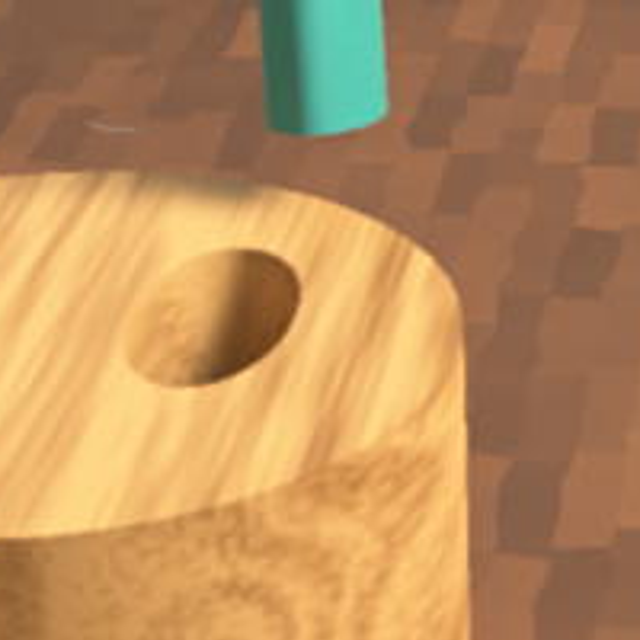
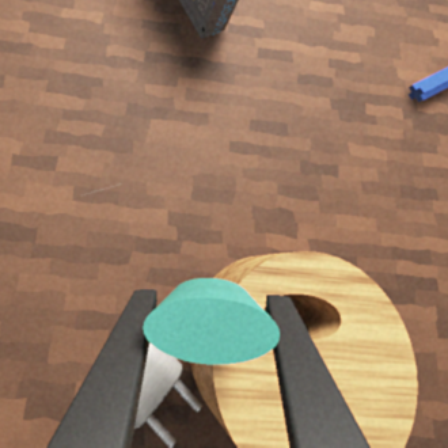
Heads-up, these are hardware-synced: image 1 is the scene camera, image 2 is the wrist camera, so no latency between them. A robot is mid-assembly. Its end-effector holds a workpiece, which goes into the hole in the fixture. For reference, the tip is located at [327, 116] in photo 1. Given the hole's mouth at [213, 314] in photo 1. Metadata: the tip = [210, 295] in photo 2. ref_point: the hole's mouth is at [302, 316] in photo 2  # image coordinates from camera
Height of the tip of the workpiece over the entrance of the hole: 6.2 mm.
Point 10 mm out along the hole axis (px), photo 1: [206, 228]
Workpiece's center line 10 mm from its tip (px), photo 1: [321, 30]
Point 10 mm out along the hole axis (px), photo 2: [313, 319]
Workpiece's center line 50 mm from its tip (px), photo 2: [210, 313]
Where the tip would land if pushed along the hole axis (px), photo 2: [207, 295]
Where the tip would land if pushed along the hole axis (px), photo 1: [330, 165]
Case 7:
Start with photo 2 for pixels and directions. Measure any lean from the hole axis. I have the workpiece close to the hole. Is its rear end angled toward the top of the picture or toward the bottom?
Bottom
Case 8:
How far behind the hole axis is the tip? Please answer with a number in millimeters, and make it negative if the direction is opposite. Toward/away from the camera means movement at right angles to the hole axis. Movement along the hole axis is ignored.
-43.2
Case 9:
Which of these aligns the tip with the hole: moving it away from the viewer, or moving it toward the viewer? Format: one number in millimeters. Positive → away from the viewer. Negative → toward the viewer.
+43.2
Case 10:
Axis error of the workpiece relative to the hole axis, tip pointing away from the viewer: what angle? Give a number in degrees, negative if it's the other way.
+12
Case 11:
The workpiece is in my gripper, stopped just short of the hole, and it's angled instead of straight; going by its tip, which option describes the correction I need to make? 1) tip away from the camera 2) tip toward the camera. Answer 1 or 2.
2
